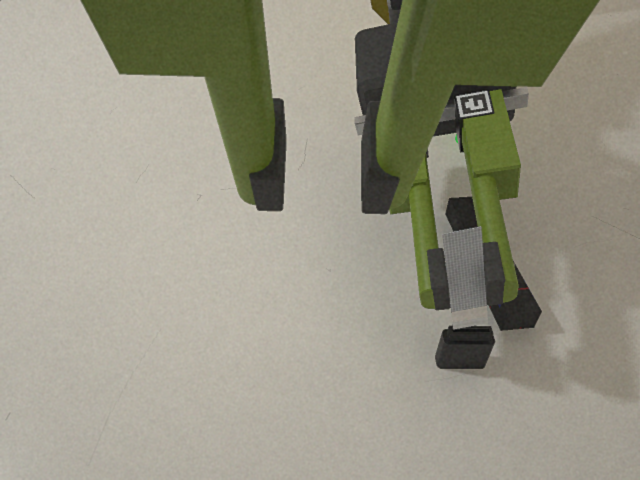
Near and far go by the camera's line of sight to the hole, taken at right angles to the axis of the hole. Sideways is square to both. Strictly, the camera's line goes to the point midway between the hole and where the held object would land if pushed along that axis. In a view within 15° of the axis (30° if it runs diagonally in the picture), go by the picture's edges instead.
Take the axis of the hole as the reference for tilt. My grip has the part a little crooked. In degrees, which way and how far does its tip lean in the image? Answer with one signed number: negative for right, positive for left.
-17.4°
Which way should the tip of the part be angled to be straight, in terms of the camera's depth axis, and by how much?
Away from the camera, 3.6°
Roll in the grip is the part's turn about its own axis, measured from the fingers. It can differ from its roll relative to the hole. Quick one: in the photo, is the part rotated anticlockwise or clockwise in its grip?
It's rotated anticlockwise in its grip.
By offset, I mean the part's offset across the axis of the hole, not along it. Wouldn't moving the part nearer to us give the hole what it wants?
No
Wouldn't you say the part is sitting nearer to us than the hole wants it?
Yes
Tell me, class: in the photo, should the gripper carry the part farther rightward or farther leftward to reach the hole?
It should carry it farther rightward.
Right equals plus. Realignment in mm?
0.7 mm
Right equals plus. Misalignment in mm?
-0.7 mm
